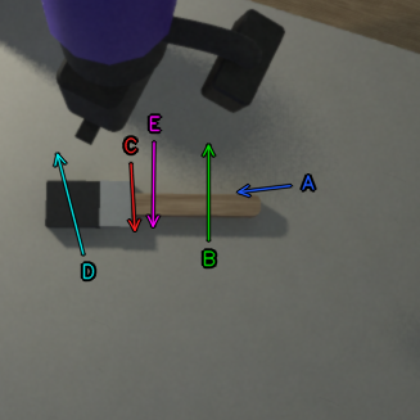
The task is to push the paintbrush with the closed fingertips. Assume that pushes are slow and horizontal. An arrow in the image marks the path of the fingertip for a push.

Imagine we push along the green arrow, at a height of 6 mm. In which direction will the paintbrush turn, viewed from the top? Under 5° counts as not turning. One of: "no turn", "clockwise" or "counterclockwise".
counterclockwise

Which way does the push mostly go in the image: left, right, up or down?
up
